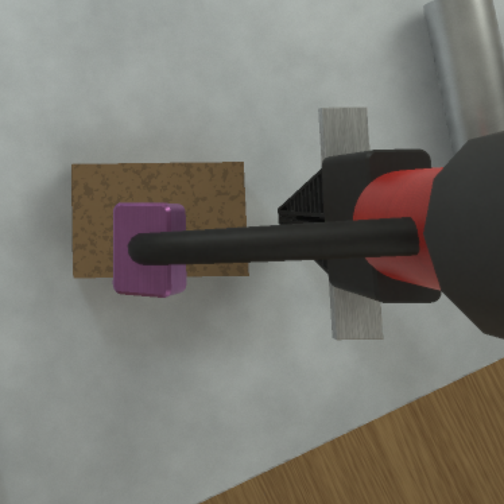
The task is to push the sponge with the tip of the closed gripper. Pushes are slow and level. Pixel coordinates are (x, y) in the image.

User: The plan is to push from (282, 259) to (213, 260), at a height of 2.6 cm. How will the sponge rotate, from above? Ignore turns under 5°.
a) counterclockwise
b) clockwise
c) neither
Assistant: b
